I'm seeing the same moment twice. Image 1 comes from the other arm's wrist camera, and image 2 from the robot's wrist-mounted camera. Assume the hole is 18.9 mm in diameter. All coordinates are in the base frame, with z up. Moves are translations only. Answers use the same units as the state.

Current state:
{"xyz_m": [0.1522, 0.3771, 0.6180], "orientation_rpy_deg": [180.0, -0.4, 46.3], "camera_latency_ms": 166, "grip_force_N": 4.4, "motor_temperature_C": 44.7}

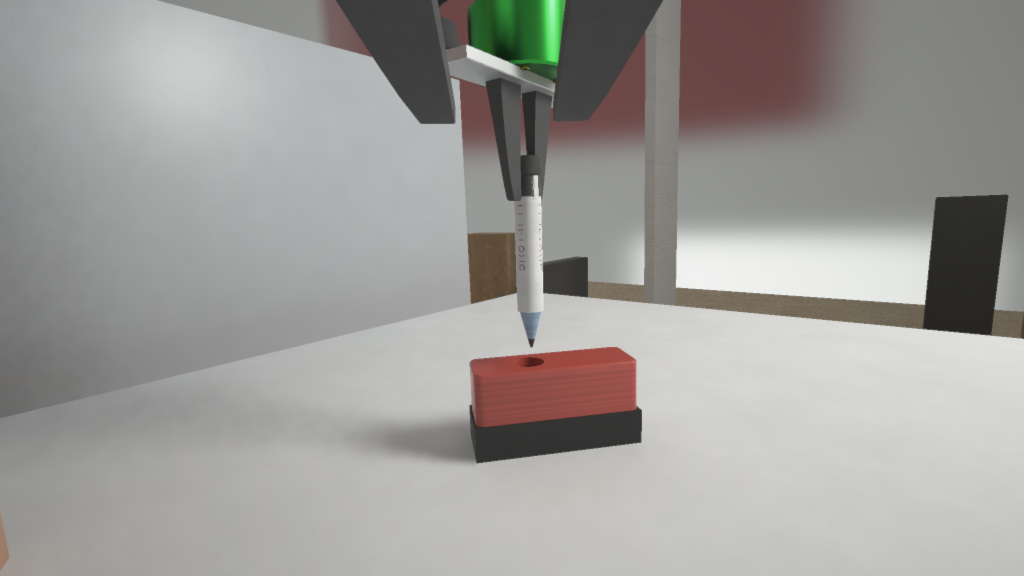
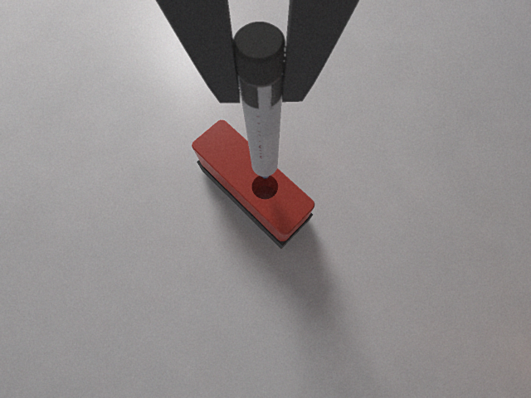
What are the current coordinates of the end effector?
[0.1522, 0.3771, 0.6180]

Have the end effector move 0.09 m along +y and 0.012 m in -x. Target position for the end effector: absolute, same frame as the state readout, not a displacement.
[0.1402, 0.4671, 0.6180]

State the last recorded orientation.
[180.0, -0.4, 46.3]
